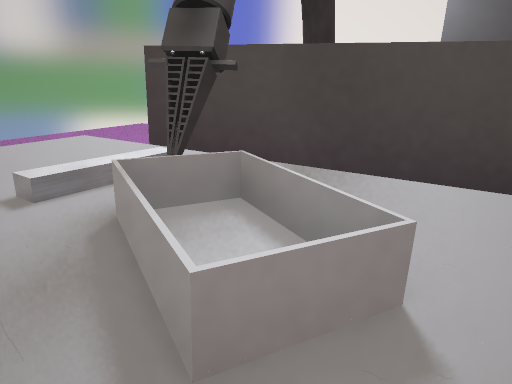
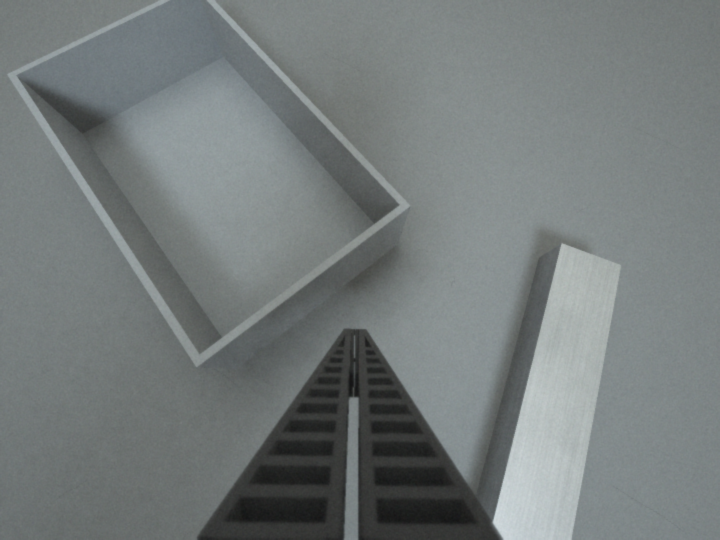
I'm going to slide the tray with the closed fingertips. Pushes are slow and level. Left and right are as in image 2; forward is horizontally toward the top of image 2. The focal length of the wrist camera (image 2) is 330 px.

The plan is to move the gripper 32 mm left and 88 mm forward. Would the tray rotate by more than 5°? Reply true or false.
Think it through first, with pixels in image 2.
The push goes from (354, 339) to (299, 182).
In image 2, it goes mostly up.
The center of mass is at (221, 172). Projected to the push's height, it's at (203, 146).
The push's line passes right of the center of mass.
Pushing up, right of the center of mass, turns it counterclockwise.
Answer: true

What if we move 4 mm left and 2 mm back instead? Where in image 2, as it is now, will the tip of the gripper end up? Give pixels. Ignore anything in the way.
(346, 343)

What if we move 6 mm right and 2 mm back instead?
(367, 342)
